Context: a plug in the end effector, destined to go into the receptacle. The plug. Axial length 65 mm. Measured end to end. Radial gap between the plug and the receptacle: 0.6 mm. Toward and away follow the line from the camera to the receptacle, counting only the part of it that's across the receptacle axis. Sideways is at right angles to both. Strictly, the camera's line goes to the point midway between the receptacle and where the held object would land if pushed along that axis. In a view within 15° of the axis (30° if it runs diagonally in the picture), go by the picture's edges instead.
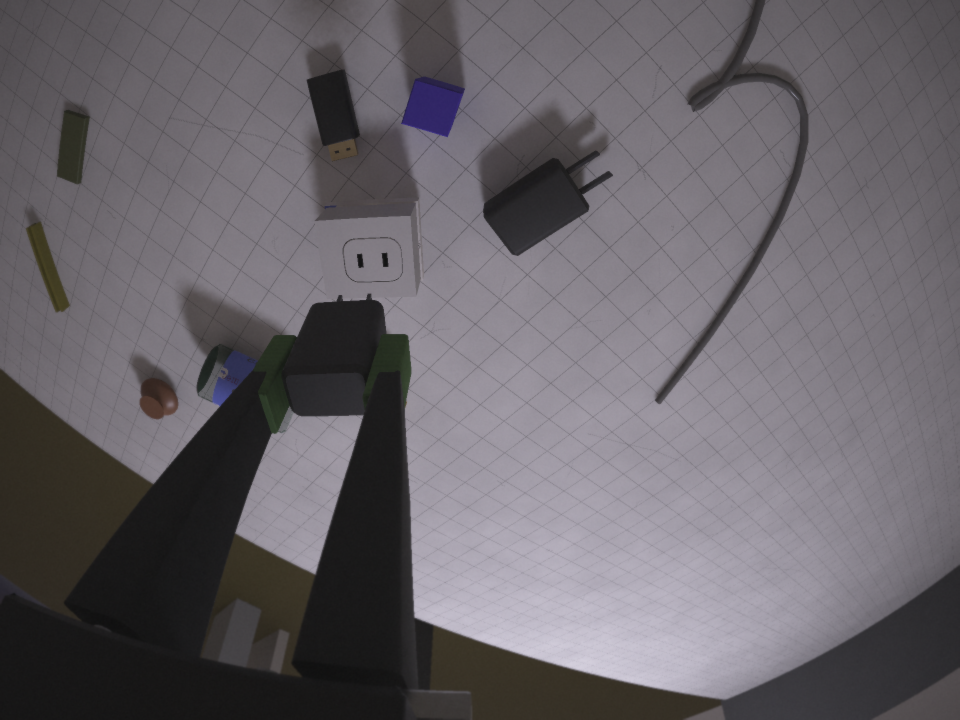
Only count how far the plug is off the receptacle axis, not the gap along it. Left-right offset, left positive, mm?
-1 mm
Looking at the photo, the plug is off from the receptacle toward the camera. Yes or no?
No
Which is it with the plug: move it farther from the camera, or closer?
Move it closer to the camera, 2 mm.
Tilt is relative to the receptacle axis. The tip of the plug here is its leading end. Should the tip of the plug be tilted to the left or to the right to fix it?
The tip should be tilted to the right.
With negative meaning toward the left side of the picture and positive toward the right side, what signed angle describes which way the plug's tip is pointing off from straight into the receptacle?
-3°
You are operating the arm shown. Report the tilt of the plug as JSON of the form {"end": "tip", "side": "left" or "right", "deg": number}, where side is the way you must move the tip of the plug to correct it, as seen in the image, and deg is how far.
{"end": "tip", "side": "right", "deg": 3}
